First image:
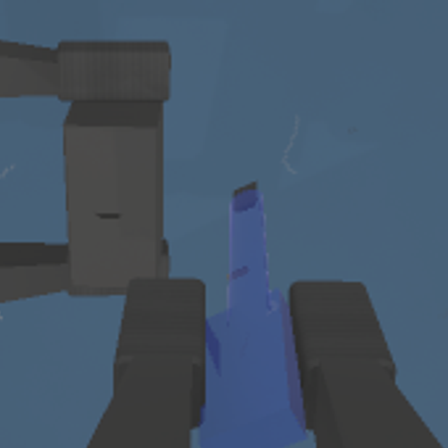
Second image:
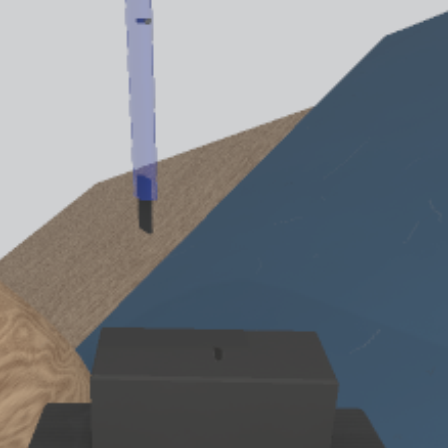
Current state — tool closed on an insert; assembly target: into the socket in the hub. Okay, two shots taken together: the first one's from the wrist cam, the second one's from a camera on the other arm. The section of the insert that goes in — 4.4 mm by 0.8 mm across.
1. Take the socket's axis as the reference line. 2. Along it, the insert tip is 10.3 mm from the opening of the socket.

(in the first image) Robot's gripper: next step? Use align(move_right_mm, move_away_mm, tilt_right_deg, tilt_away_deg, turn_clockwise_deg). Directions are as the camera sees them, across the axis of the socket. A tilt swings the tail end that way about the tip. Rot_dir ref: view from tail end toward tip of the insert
align(-23.5, 12.3, 2, 2, 28)
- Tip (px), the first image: [245, 187]
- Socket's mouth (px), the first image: [109, 216]
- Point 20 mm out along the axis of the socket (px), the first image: [98, 269]
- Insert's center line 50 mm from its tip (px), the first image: [249, 339]
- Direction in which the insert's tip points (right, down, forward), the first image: [0.01, -0.40, 0.92]
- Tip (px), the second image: [146, 231]
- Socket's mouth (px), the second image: [218, 353]
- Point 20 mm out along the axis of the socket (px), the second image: [226, 211]
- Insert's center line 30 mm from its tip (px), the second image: [139, 28]
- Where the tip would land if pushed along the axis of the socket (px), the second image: [146, 290]
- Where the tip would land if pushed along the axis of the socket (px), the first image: [243, 164]
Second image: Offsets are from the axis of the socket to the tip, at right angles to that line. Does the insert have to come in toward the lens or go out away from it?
in
